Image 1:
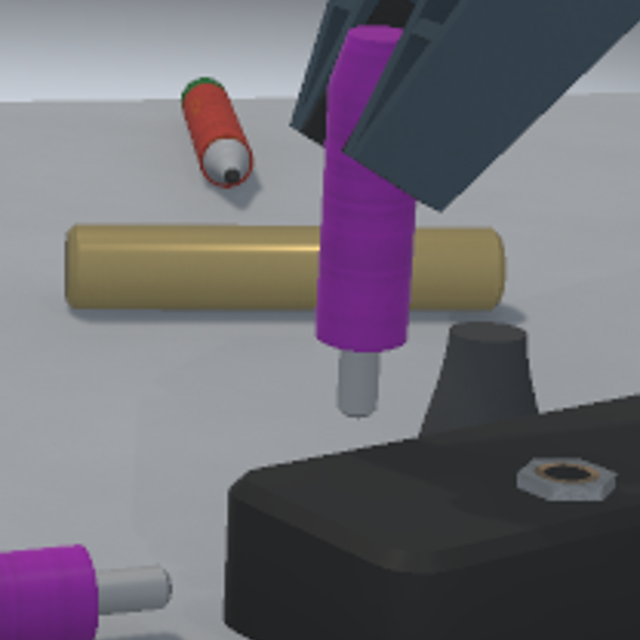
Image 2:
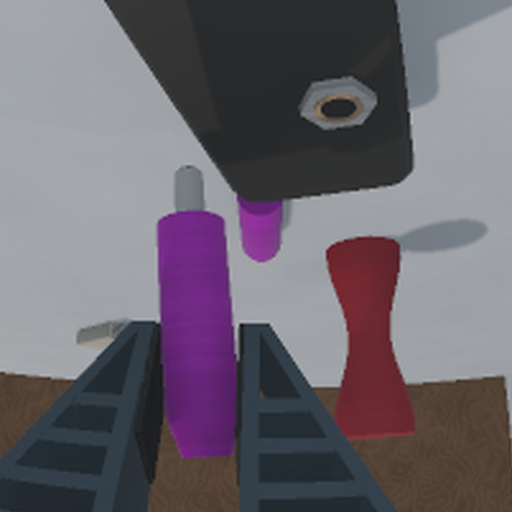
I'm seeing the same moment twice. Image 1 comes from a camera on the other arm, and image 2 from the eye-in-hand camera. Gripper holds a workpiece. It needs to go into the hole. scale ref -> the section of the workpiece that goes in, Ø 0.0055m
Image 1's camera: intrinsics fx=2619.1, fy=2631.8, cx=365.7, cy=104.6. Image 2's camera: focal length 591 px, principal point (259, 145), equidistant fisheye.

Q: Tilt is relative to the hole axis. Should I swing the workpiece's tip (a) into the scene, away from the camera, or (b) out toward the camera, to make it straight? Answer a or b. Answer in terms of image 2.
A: a
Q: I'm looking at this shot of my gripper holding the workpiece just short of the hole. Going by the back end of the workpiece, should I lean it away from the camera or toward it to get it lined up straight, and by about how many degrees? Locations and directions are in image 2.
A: Toward the camera, 2°
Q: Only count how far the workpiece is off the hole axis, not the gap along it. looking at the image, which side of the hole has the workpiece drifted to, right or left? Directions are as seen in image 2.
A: left
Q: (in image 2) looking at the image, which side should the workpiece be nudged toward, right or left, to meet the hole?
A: right
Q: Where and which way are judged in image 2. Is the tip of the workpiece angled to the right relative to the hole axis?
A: No
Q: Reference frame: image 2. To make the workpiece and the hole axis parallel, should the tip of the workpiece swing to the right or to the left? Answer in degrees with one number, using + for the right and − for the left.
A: 5
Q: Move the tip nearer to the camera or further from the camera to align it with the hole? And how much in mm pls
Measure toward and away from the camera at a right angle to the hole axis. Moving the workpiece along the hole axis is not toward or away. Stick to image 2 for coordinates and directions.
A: Nearer, 18 mm
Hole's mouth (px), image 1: (567, 473)
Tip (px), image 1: (356, 412)
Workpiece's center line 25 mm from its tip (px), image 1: (367, 235)
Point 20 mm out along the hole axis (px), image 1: (576, 321)
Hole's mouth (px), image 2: (338, 108)
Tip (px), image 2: (188, 170)
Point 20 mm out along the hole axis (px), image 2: (348, 219)
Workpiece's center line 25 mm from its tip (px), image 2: (195, 298)
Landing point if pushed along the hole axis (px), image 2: (188, 163)
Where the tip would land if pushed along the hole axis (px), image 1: (355, 423)
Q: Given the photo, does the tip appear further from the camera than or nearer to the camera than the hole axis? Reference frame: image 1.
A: Further
